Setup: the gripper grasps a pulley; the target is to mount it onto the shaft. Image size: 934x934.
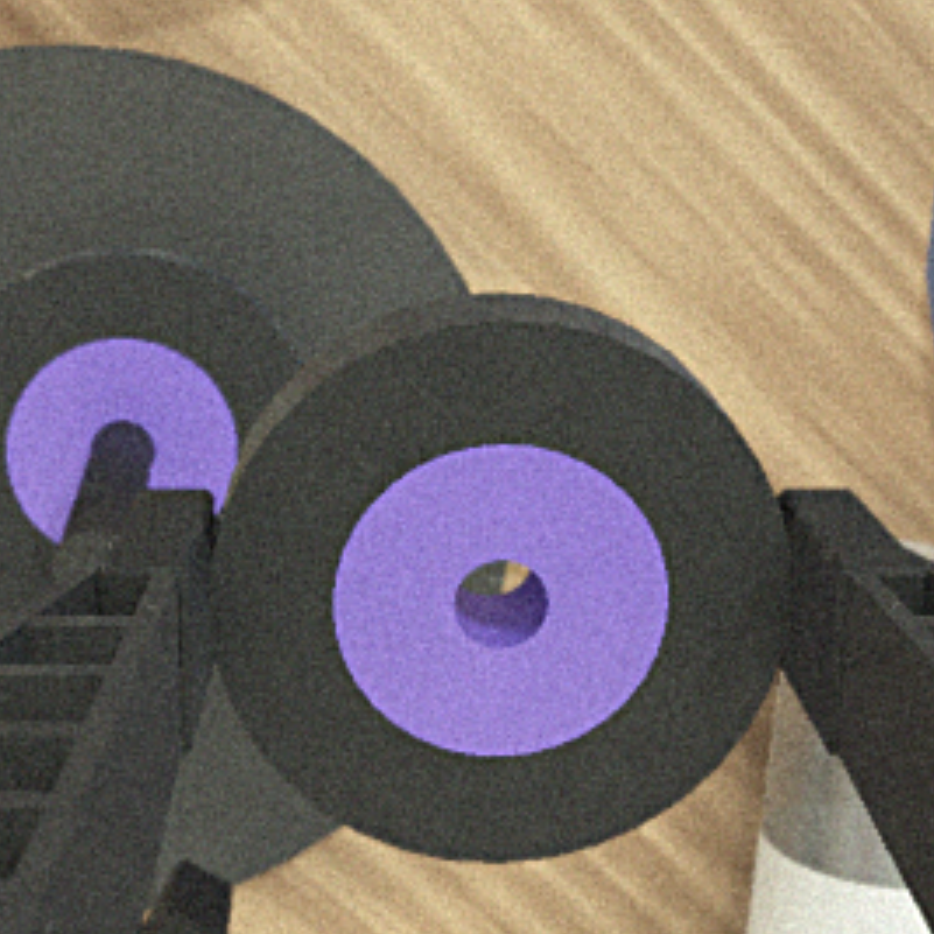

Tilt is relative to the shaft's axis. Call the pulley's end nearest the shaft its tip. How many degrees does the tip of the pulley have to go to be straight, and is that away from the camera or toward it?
5°, away from the camera

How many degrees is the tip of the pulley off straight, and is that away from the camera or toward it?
5°, toward the camera

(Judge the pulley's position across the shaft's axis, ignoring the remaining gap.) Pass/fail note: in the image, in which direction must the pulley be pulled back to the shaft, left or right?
Left

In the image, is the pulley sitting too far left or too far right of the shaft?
Right

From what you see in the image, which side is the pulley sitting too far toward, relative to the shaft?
The right

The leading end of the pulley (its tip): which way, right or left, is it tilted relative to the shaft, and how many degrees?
Right, 6°

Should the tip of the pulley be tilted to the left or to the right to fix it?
The tip should be tilted to the left.

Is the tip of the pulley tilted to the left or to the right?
The tip is tilted to the right.
